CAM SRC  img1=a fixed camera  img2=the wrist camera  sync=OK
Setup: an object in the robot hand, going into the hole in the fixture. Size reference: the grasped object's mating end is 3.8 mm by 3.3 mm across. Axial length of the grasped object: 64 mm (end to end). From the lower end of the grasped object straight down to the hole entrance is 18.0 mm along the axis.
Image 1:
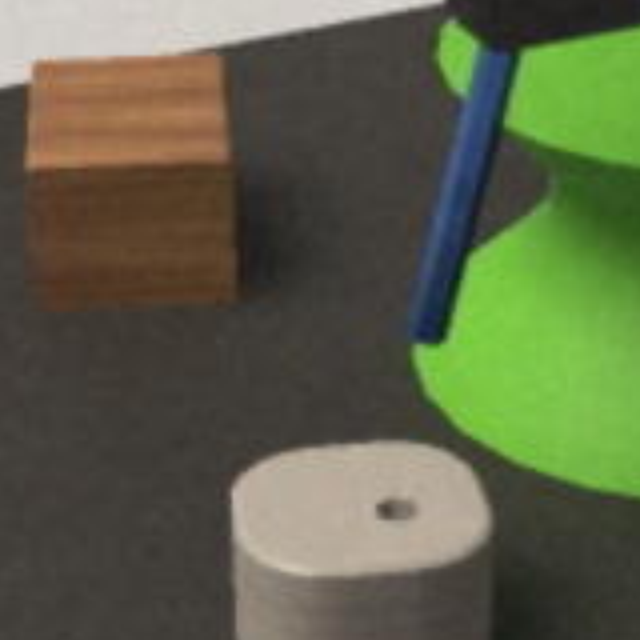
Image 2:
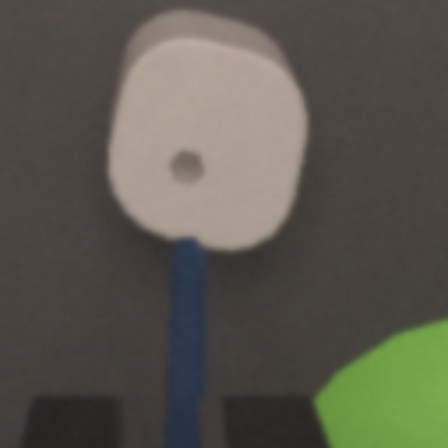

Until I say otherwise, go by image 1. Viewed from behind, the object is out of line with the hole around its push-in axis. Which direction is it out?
Counterclockwise
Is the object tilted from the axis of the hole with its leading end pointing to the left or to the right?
Left
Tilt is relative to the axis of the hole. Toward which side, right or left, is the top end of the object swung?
right
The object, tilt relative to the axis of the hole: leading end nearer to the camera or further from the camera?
Nearer
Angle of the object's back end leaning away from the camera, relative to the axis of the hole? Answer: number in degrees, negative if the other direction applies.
2
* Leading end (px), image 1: (425, 339)
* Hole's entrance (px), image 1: (397, 509)
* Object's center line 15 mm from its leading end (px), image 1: (464, 189)
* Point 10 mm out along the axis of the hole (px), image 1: (396, 417)
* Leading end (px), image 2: (188, 248)
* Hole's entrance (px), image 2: (187, 167)
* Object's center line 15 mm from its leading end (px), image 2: (186, 343)
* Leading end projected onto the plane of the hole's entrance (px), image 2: (182, 190)
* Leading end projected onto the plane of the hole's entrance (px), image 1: (425, 507)
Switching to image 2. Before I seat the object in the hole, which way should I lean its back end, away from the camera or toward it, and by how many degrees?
Toward the camera, by 13 degrees.
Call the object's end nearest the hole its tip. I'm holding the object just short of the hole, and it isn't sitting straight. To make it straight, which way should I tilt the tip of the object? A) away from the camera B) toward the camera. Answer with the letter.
A
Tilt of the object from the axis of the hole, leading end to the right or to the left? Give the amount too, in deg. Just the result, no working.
4 deg right
